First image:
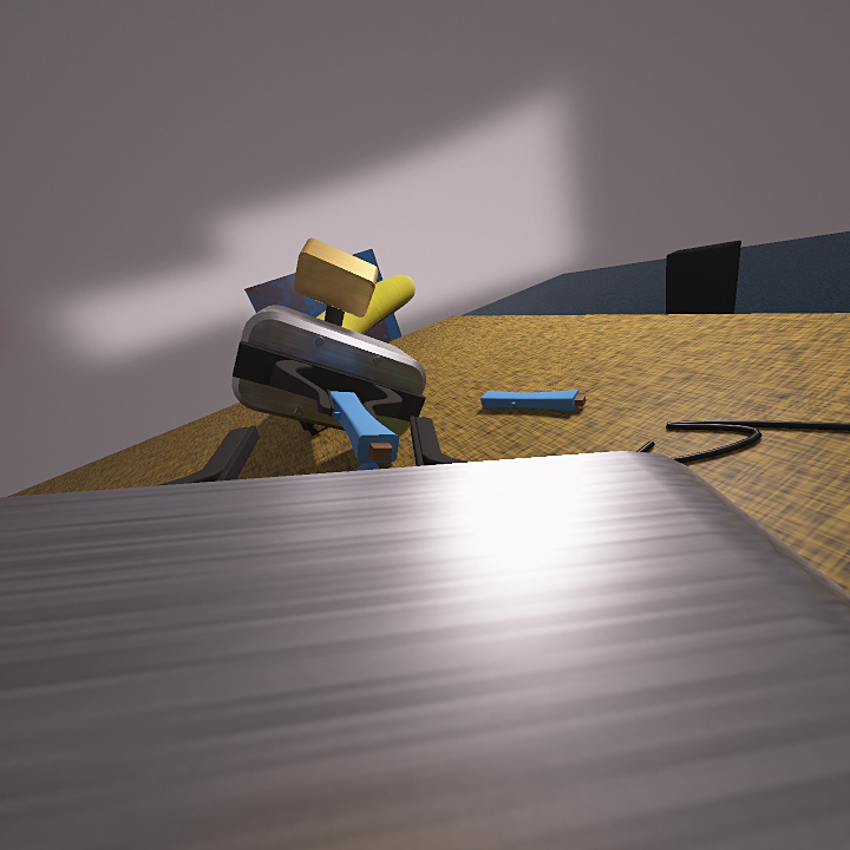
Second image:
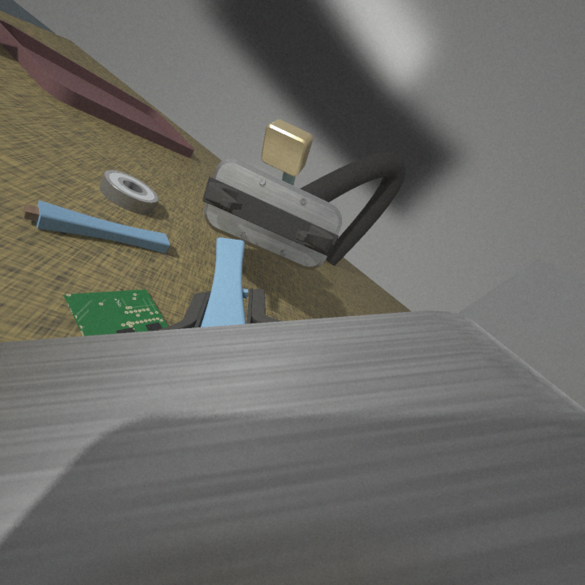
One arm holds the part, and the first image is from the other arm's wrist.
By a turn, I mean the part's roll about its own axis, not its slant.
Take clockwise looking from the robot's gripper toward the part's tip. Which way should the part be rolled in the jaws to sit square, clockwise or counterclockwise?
counterclockwise
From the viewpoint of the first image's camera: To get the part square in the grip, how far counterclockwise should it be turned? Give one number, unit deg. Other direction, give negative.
-12
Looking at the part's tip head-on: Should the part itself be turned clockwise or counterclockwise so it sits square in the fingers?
clockwise
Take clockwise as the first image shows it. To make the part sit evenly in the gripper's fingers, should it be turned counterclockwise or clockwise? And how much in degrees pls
clockwise, 12°
